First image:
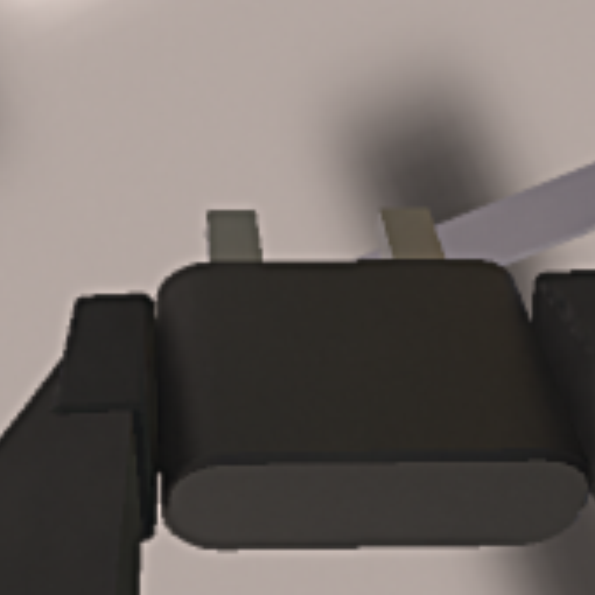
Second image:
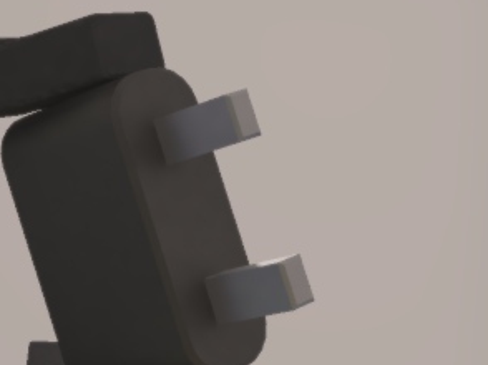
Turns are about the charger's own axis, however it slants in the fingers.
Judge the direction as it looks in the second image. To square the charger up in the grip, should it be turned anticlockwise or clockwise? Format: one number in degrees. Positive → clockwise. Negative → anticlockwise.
4
